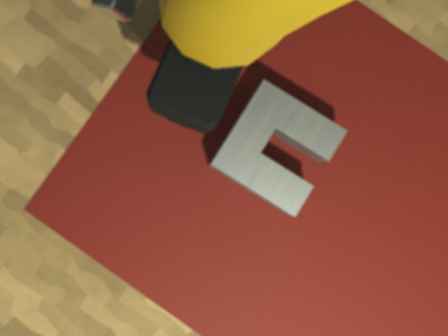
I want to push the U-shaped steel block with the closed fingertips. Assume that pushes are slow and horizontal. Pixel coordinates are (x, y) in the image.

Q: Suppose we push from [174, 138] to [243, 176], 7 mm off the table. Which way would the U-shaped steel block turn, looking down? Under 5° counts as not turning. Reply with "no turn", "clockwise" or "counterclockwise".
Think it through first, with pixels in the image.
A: In the image, it goes mostly right.
The center of mass is at [272, 146].
The push's line passes below the center of mass.
Pushing right, below the center of mass, turns it counterclockwise.
Answer: counterclockwise
